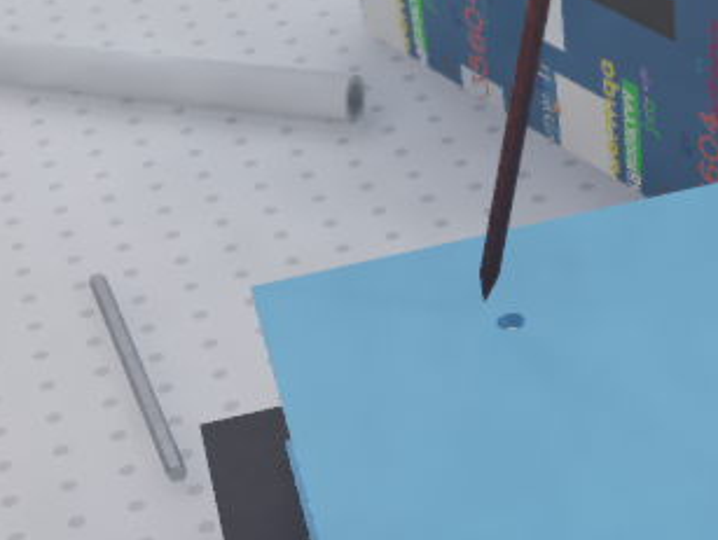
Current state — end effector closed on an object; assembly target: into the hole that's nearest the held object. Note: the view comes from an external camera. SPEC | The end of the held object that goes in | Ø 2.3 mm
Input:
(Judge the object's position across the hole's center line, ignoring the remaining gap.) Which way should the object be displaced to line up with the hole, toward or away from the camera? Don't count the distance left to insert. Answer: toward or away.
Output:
toward
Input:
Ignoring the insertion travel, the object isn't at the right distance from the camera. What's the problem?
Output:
It's too far from the camera.
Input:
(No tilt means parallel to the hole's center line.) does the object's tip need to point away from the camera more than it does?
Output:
yes
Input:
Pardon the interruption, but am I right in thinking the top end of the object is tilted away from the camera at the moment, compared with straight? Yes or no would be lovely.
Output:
Yes
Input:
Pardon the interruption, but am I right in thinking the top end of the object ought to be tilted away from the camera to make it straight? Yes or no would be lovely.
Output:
No
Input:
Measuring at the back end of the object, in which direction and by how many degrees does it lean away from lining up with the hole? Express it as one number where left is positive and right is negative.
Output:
-14.7°
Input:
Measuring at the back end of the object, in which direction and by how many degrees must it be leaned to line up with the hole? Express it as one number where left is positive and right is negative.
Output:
+14.7°
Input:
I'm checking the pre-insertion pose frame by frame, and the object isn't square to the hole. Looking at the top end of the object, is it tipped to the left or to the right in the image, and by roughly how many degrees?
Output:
To the right, about 14.7°
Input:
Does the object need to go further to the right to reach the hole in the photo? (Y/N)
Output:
Y
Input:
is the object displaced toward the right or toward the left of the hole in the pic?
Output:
toward the left
